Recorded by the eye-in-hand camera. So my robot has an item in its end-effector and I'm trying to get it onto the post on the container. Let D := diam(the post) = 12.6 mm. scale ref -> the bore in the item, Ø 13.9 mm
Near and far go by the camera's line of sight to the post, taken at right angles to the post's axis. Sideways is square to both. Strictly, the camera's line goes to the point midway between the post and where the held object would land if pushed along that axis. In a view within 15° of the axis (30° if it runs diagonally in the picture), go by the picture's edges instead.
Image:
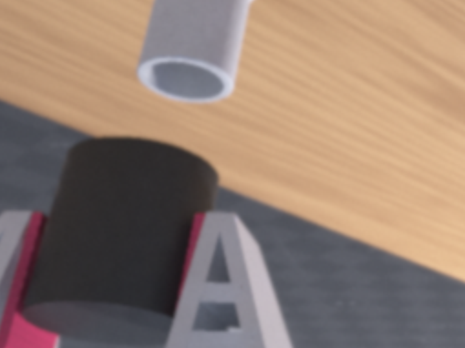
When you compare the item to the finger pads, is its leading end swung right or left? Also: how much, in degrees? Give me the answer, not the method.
0 degrees
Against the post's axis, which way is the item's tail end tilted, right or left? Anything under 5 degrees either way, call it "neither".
neither
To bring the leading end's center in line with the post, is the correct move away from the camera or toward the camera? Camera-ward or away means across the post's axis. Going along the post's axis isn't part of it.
away
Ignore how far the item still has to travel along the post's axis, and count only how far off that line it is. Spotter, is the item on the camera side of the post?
Yes
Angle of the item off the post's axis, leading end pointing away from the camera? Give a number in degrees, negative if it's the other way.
0
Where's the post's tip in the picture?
[185, 81]
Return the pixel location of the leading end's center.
[144, 167]
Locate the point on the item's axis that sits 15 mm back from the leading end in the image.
[118, 282]
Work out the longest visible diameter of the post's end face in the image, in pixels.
98
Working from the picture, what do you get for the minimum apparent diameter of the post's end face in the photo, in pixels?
43
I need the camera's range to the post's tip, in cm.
13.9 cm
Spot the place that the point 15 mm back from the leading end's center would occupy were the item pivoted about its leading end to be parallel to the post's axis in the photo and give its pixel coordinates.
[118, 282]
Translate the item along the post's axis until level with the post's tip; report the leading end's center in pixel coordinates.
[167, 68]
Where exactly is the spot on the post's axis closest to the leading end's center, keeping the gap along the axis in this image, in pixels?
[163, 178]
